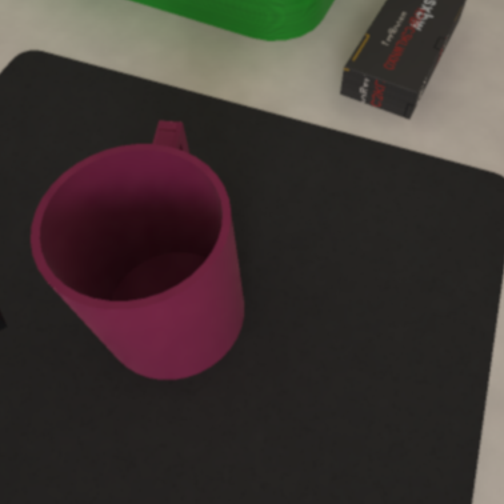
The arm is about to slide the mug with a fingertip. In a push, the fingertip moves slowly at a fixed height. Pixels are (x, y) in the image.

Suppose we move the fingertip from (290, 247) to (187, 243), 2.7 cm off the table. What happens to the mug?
It slides, and turns counterclockwise by about 20° (seen from above).
